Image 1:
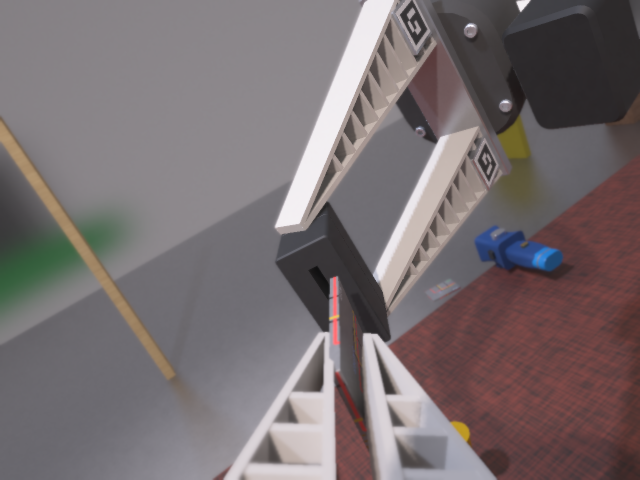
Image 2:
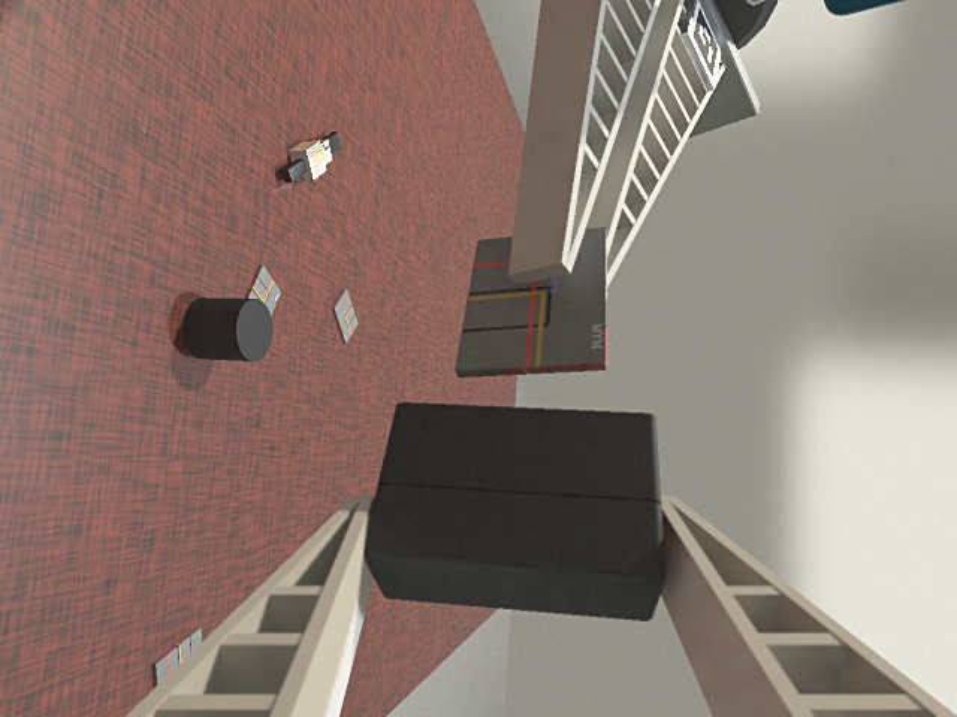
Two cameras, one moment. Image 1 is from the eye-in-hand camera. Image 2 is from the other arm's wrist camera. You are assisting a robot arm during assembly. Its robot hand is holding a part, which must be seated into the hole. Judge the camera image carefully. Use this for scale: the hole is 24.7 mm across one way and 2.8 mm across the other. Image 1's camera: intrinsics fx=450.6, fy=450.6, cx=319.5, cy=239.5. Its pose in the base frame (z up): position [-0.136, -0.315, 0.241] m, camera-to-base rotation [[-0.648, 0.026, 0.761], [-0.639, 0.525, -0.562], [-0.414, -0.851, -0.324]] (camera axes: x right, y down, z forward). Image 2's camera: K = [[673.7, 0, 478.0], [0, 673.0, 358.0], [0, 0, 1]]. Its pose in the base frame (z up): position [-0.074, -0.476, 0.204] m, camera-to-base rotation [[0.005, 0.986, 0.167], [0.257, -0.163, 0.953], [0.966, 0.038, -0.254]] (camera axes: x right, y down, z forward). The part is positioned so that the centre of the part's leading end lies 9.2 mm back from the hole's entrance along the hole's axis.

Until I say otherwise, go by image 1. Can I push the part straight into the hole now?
No. Turn the part 8° counterclockwise, as seen from its rear end. Shift the part 3.9 mm left and 2.2 mm away from the camera. Then slide it straight in.

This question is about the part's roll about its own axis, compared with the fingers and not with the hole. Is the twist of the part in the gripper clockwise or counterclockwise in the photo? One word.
counterclockwise

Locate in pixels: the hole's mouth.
(335, 302)

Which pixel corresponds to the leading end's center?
(350, 315)

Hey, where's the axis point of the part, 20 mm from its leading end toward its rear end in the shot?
(354, 372)

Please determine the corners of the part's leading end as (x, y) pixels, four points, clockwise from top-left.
(329, 278), (338, 275), (370, 350), (362, 352)

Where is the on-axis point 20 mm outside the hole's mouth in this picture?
(336, 351)

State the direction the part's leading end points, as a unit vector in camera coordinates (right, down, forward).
[0.02, -0.44, 0.90]

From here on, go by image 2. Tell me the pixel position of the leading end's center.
(529, 371)

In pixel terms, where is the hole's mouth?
(524, 435)

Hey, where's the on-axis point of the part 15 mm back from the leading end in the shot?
(535, 302)

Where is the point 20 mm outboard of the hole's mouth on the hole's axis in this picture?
(532, 338)

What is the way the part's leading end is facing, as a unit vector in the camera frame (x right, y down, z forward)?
[-0.12, 0.77, -0.63]

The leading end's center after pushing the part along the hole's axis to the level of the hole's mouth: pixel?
(525, 419)

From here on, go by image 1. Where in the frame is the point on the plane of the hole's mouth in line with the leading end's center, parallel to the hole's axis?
(349, 295)
